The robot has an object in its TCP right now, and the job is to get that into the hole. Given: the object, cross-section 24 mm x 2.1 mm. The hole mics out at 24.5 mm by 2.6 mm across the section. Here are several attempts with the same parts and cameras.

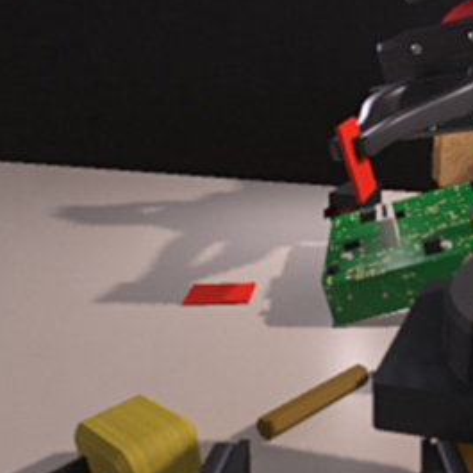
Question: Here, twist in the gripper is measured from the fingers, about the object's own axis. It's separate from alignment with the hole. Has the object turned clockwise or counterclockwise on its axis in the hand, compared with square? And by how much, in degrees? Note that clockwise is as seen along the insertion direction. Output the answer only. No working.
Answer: counterclockwise, 18°
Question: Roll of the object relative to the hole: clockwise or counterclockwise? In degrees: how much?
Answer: clockwise, 15°
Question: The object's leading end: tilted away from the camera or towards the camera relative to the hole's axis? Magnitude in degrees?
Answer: towards, 1°
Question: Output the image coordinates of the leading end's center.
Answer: (367, 195)
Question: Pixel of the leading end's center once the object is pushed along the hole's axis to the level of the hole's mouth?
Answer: (373, 219)

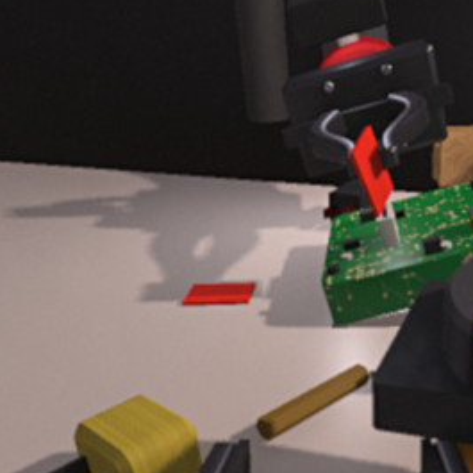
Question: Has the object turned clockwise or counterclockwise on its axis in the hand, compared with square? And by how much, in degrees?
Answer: clockwise, 22°
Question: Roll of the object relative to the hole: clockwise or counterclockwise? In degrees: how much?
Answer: clockwise, 23°
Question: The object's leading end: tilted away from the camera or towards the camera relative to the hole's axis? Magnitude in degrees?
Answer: away, 13°
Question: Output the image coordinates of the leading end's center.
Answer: (384, 203)
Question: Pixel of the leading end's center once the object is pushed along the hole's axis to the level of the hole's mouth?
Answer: (386, 211)

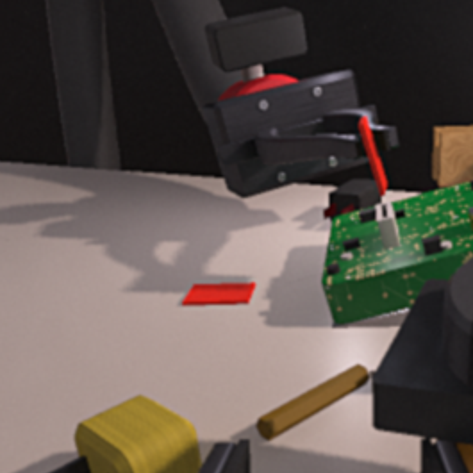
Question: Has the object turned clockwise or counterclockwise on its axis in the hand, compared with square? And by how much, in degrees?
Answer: clockwise, 29°
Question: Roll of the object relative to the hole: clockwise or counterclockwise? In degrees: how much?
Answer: clockwise, 4°
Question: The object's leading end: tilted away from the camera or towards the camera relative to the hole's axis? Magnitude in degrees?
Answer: 0°
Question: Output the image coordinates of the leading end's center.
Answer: (383, 189)
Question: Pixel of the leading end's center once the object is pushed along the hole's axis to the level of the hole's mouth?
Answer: (388, 208)

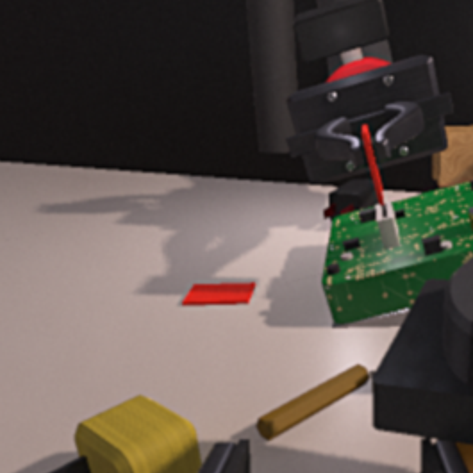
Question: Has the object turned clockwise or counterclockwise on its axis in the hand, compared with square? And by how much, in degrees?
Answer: 0°
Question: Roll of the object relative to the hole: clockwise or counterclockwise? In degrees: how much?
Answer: 0°
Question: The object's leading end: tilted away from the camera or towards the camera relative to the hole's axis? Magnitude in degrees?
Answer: 0°
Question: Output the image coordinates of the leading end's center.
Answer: (381, 199)
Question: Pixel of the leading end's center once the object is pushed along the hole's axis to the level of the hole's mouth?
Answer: (384, 210)

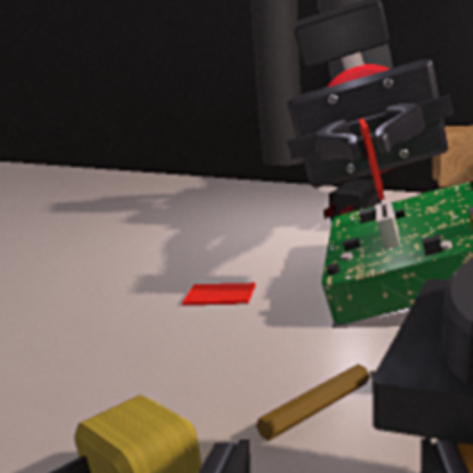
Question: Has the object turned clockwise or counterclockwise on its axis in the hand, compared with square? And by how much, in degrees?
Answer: counterclockwise, 4°
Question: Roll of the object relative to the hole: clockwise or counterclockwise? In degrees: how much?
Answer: counterclockwise, 4°
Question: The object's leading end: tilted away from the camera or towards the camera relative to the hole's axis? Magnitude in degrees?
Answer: away, 3°
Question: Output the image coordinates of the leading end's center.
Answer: (380, 193)
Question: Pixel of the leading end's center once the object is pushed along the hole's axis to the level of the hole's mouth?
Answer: (384, 209)

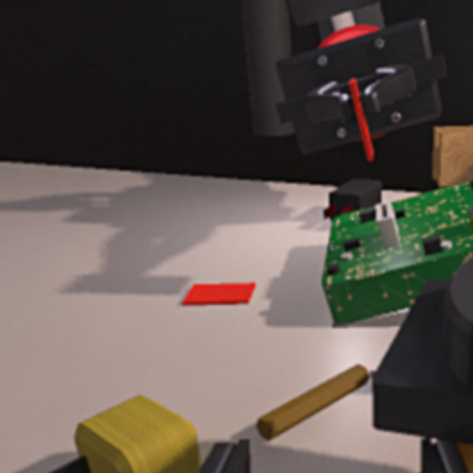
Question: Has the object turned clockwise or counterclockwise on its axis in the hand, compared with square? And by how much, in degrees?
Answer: 0°
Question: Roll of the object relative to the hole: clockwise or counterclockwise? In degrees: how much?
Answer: 0°
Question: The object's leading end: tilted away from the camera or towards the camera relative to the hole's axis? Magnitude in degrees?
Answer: 0°
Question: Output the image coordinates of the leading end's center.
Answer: (370, 156)
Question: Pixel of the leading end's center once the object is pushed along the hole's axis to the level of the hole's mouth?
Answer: (384, 210)
